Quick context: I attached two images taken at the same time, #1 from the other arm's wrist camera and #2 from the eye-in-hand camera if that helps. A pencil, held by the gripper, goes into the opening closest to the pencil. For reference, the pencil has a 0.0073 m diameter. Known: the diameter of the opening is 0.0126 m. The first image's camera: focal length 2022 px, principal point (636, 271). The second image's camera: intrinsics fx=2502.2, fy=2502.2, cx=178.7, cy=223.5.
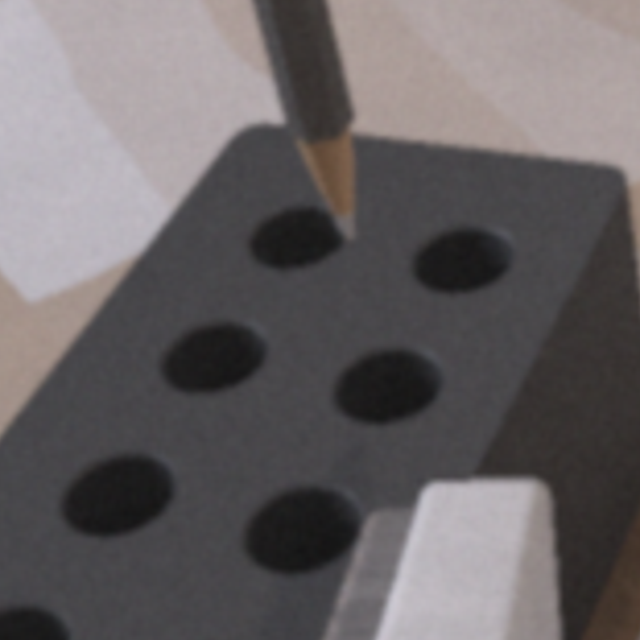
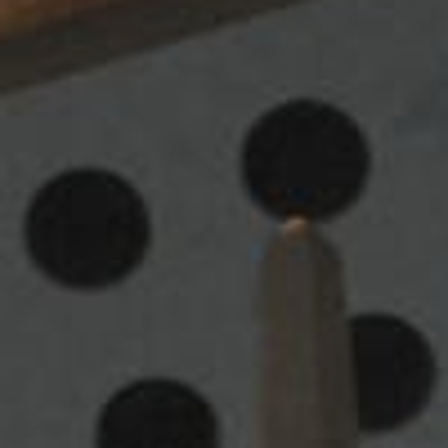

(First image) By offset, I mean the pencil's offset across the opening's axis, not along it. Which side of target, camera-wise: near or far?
Far.
